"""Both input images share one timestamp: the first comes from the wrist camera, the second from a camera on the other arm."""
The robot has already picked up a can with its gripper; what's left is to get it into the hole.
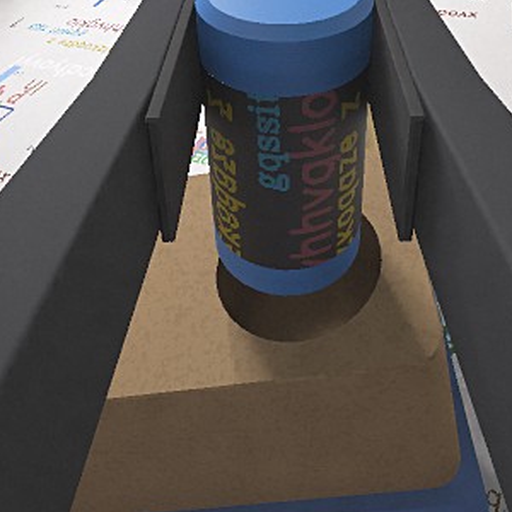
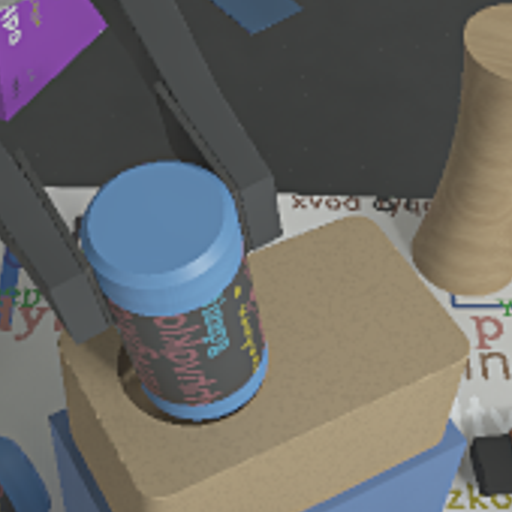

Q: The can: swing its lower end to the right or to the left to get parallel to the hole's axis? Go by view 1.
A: right
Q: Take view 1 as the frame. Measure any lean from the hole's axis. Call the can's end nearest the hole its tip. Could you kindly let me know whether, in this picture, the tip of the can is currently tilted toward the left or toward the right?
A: The tip is tilted toward the left.
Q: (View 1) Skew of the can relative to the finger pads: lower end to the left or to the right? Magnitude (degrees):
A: 0°
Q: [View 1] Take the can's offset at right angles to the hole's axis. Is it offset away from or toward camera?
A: Away
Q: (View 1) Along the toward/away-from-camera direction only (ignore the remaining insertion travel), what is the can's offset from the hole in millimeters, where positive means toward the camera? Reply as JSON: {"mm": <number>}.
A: {"mm": -4}
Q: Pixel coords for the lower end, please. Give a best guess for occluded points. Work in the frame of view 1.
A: x=287, y=236
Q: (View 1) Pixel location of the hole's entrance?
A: x=297, y=258
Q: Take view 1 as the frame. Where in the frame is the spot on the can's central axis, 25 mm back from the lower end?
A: x=286, y=147
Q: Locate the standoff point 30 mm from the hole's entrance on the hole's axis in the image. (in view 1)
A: x=267, y=153
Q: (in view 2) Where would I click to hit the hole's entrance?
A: x=191, y=363
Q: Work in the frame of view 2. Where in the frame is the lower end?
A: x=204, y=364
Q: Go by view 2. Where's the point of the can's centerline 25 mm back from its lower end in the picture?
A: x=187, y=311
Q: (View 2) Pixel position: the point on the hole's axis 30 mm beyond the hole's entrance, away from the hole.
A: x=191, y=286
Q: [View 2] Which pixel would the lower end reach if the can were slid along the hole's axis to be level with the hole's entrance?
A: x=204, y=371
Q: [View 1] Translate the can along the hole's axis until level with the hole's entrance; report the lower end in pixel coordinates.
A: x=289, y=245
